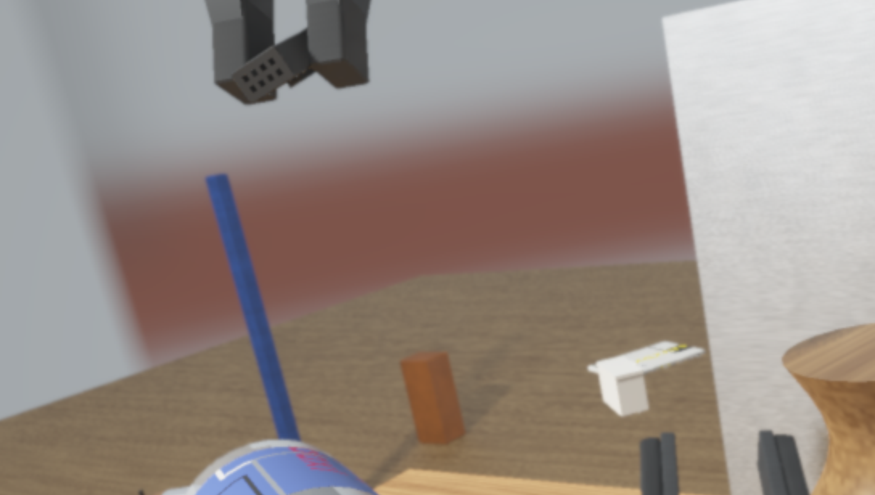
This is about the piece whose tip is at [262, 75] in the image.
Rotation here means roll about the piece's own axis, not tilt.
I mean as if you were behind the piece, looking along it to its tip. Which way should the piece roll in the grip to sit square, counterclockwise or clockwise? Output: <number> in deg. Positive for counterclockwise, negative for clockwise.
19

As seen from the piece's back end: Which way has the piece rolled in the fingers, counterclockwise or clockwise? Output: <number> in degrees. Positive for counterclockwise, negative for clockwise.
-19
